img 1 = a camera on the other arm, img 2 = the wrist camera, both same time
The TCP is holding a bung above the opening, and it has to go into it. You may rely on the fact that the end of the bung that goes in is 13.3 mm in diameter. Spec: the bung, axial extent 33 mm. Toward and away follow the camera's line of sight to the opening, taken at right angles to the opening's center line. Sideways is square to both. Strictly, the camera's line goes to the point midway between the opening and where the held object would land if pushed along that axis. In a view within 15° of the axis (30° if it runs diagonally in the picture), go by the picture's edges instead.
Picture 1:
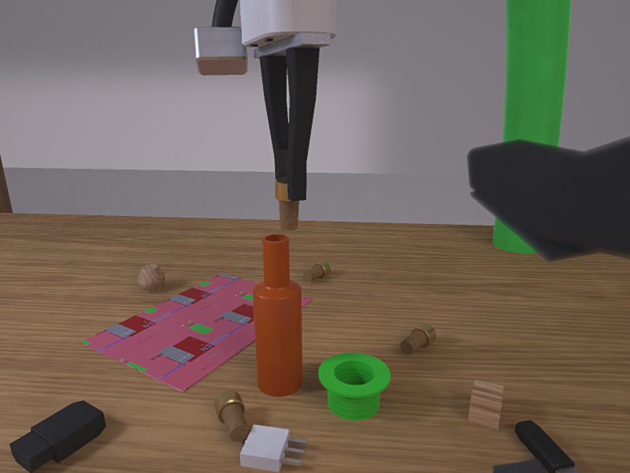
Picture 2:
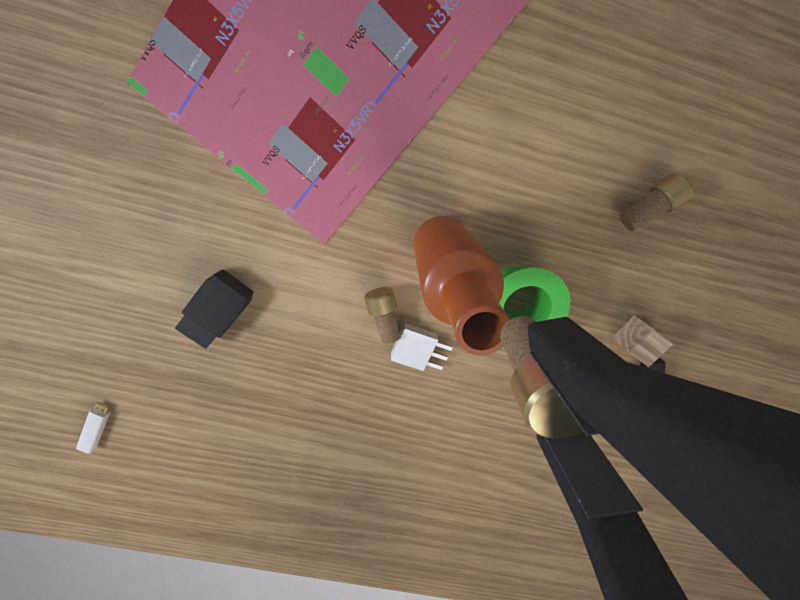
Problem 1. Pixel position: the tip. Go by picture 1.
(288, 227)
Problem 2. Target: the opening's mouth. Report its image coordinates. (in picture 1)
(275, 238)
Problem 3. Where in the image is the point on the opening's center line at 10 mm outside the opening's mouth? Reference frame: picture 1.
(275, 223)
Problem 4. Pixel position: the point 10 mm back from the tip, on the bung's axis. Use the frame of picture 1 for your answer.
(288, 213)
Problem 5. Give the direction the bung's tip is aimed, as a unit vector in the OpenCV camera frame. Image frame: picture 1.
[-0.03, 0.92, 0.40]
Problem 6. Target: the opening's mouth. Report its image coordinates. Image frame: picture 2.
(483, 331)
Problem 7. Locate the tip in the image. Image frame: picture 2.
(519, 333)
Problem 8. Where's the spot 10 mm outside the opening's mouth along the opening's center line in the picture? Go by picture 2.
(491, 347)
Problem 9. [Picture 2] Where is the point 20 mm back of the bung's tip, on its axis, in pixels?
(544, 375)
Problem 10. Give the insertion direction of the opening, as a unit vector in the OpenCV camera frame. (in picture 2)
[-0.02, -0.38, 0.92]
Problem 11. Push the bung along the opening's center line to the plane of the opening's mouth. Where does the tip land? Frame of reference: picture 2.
(513, 324)
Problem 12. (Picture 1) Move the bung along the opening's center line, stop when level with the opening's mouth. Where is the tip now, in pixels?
(289, 235)
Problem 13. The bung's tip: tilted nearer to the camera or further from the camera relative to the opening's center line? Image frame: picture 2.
Nearer
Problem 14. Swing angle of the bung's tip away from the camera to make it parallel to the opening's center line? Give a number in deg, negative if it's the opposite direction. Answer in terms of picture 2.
5
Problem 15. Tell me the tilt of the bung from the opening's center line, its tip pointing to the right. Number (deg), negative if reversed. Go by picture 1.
-1
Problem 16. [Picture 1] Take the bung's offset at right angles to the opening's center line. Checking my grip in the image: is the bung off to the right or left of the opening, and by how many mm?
Right, 9.2 mm
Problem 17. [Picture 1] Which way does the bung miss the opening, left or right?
right
